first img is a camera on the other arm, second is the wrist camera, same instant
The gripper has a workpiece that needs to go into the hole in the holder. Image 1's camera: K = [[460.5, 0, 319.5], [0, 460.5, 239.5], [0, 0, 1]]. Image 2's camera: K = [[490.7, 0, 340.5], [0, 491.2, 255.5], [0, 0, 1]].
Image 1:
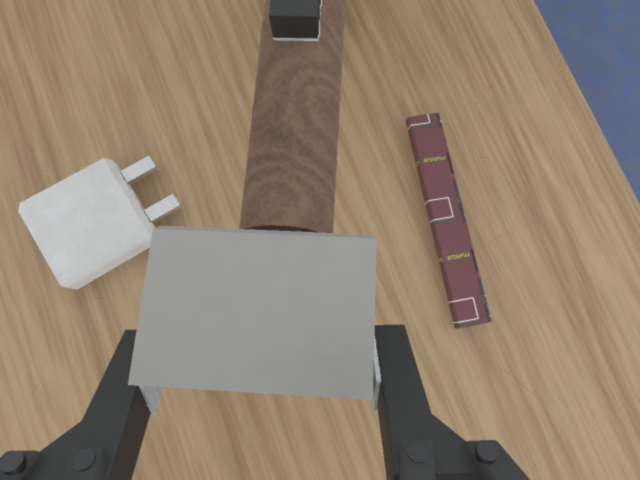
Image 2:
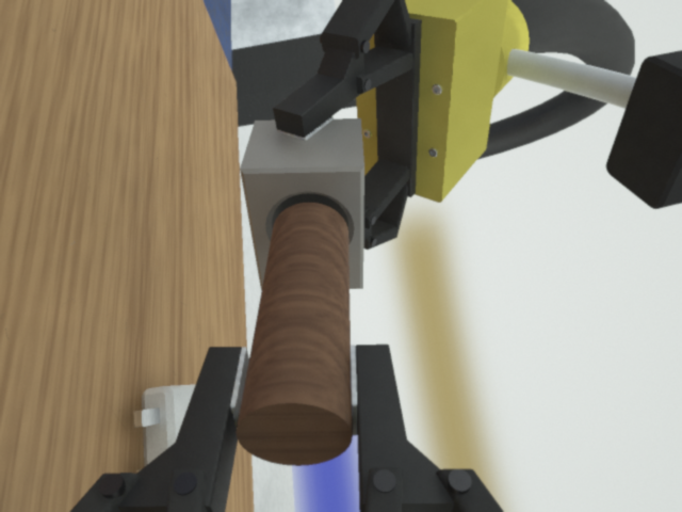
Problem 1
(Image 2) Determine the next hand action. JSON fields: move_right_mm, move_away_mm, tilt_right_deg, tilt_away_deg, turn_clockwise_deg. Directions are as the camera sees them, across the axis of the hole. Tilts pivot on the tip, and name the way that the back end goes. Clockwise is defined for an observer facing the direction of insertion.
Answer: {"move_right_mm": -0.4, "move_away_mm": -0.2, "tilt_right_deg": 0, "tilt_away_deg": 0, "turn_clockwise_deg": 0}
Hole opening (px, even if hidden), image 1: (285, 248)
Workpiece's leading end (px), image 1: (285, 239)
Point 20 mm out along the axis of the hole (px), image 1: (290, 185)
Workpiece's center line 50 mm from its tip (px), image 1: (298, 90)
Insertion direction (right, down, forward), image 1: [-0.06, 0.96, -0.27]
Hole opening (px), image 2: (309, 229)
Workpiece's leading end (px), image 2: (310, 234)
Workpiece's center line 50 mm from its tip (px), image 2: (302, 339)
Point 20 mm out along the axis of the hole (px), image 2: (307, 264)
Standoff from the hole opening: 2.8 mm
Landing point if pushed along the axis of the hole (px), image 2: (311, 229)
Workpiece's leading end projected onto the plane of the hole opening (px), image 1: (285, 248)
